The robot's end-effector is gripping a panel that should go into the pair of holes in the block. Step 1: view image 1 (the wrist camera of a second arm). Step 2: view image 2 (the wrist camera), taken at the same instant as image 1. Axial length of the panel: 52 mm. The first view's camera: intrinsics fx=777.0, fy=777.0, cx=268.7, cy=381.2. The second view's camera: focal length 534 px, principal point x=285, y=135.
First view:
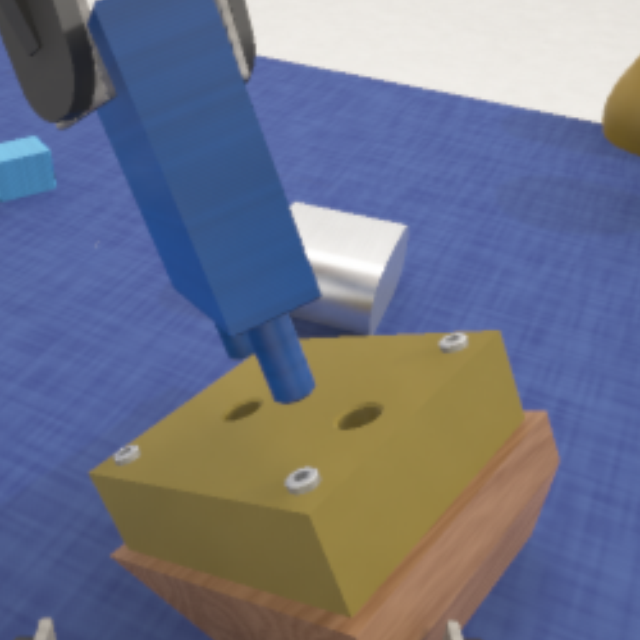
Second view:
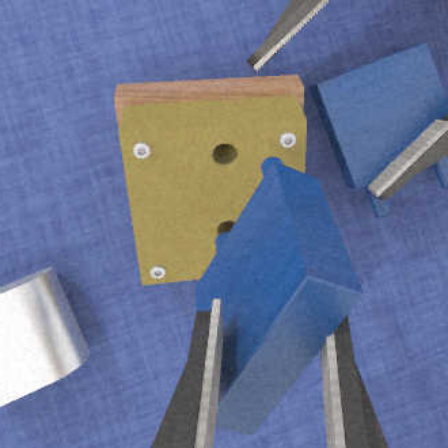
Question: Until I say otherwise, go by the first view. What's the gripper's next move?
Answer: Turn the panel 29 deg anticlockwise, as seen from its back end. Shift the panel 1.6 mm to the right and 6.2 mm further from the camera. Then push it straight in.
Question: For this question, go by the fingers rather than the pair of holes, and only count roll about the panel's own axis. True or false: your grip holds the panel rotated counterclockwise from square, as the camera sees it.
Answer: False
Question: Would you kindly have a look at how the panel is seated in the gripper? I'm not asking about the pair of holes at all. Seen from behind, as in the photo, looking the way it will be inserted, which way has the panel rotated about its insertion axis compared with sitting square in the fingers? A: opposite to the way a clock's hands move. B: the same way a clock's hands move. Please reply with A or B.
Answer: B
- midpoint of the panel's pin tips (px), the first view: x=268, y=372
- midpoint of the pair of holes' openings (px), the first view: x=295, y=412
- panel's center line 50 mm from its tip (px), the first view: x=132, y=36
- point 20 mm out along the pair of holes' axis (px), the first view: x=251, y=302
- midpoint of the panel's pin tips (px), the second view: x=248, y=203
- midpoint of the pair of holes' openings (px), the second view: x=227, y=194
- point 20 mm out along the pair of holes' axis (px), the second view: x=232, y=238
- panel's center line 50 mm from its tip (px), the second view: x=276, y=354
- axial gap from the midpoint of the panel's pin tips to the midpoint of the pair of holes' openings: 10.4 mm
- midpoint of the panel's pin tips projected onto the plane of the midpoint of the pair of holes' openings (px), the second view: x=244, y=182
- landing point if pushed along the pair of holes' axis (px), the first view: x=292, y=430
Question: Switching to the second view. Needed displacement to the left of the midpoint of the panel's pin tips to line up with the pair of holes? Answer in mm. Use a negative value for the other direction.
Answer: 5.5
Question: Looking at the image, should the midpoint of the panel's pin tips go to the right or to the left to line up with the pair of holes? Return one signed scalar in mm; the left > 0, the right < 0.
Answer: 5.5
